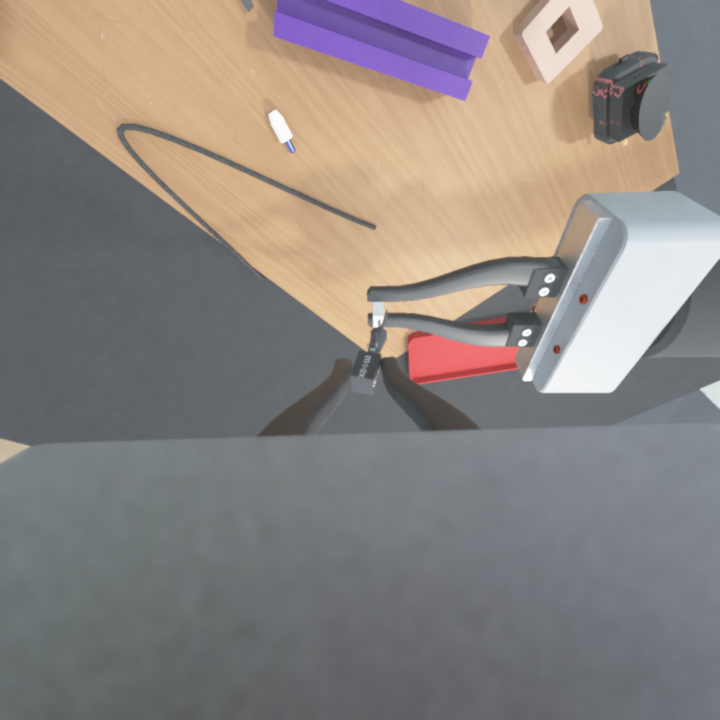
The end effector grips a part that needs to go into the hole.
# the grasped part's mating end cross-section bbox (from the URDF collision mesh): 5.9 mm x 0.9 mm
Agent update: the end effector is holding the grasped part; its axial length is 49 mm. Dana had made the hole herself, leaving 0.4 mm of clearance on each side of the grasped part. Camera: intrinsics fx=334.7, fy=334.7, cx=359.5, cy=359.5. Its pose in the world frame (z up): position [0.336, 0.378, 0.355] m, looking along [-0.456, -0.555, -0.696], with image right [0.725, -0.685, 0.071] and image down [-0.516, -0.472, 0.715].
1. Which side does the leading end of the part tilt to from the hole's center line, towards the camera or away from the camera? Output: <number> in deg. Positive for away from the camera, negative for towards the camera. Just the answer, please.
-2
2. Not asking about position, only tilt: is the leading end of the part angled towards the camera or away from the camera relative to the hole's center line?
Towards
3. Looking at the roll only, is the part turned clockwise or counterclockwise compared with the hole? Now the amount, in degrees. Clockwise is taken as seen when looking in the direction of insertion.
Unclear from this view: somewhere between 15° clockwise and 13° counterclockwise. I'd look again from closer, or from another side.
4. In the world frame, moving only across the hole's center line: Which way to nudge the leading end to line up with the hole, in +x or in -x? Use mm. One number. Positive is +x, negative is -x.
-8.1
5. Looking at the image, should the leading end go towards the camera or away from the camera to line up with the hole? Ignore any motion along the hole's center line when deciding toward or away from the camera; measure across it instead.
Away
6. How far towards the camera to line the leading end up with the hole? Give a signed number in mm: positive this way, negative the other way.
-7.4
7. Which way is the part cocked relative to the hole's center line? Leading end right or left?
Right
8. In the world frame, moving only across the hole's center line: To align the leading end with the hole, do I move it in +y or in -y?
-y
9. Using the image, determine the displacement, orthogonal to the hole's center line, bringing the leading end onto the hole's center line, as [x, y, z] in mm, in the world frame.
[-8.1, -3.3, -0.2]
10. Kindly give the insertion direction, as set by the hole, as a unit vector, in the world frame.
[0.04, -0.04, -1.00]
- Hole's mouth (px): x=379, y=323
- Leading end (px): x=386, y=313
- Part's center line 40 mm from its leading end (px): x=367, y=370
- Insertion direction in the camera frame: [-0.01, -0.72, 0.70]
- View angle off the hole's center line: 40°
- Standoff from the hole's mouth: 1.0 mm
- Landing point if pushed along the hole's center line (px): x=386, y=312
